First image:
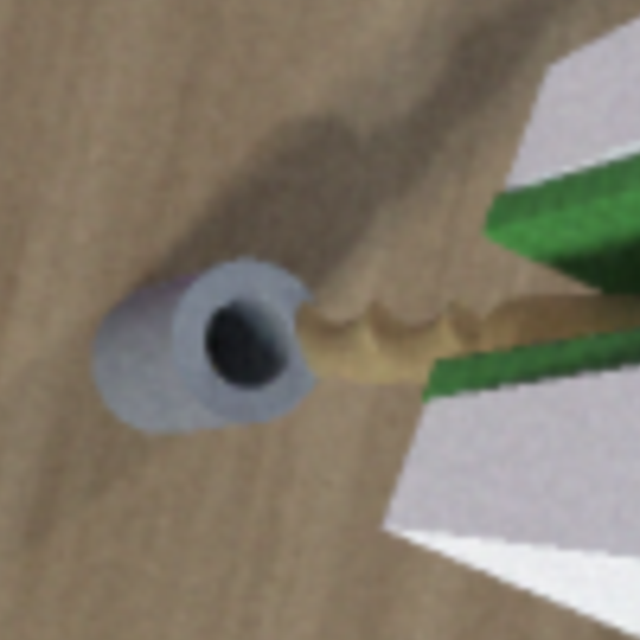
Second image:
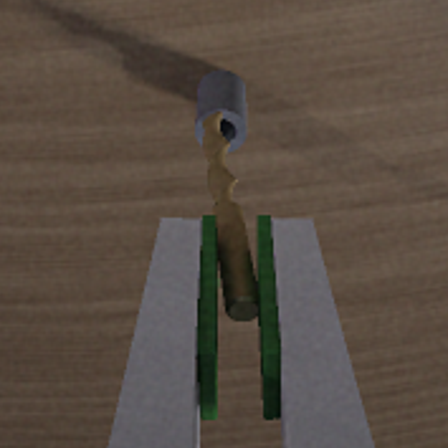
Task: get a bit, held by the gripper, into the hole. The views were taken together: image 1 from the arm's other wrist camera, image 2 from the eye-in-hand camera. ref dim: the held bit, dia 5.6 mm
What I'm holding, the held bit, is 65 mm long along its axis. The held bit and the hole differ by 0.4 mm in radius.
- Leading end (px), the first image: [314, 339]
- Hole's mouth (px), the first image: [249, 341]
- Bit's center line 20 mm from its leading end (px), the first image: [419, 342]
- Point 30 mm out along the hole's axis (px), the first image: [422, 304]
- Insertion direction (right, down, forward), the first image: [-0.34, 0.02, 0.94]
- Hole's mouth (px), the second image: [220, 131]
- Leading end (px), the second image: [212, 119]
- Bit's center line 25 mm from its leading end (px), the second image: [222, 181]
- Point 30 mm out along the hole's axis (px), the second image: [219, 207]
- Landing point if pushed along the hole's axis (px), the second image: [212, 116]
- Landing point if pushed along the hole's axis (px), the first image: [306, 341]
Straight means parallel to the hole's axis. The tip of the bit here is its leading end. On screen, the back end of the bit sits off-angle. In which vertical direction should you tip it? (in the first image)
Up
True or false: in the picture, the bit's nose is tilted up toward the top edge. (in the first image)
True
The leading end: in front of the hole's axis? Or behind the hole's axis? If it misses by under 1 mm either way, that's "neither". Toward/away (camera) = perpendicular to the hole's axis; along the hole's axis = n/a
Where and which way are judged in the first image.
Behind
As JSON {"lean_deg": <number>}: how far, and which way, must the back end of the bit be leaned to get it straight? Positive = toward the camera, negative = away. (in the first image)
{"lean_deg": -3.1}
